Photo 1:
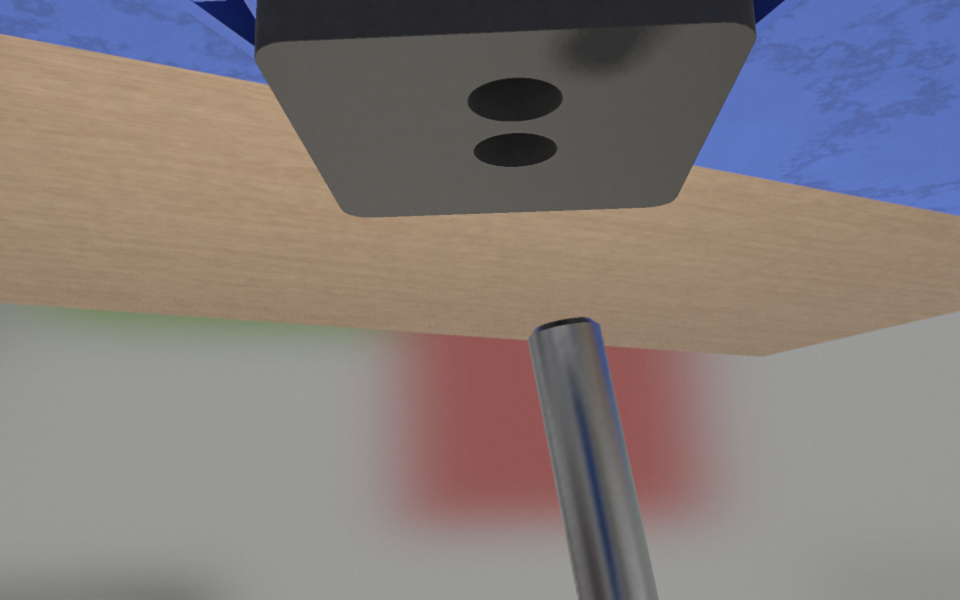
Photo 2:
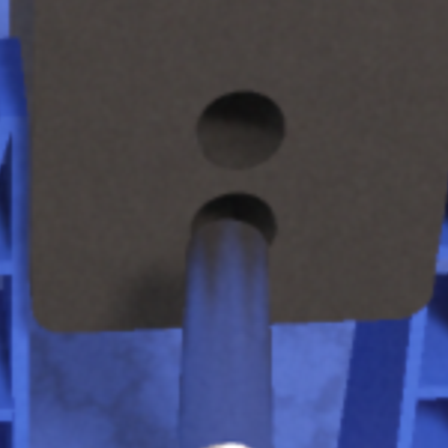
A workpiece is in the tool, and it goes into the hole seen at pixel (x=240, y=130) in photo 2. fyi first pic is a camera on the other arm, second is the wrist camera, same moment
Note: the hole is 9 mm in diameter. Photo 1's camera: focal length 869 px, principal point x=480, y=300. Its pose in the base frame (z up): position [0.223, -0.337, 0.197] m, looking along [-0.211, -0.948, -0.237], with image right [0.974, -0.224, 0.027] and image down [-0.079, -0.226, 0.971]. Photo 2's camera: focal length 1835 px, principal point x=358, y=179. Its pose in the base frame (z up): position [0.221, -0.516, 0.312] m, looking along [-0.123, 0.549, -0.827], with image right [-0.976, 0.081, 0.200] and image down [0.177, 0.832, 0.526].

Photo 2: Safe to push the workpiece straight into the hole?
No. Tilt the workpiece's back end 8° to the right and 3° away from the viewer, pivoting on its leading end. Shift the workpiece 4.2 mm to the right. Then push it straight in.
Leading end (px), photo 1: x=562, y=325
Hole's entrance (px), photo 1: x=515, y=150
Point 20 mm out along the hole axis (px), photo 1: x=521, y=334
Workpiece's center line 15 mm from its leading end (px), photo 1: x=592, y=475
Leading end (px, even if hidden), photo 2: x=227, y=250
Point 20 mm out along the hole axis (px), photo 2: x=274, y=244
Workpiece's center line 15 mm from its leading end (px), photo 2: x=226, y=352
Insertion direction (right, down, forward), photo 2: [-0.20, -0.53, 0.83]
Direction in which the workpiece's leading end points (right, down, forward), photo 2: [-0.06, -0.52, 0.85]
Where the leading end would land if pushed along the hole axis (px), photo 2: x=198, y=139
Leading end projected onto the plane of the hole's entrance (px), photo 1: x=554, y=146
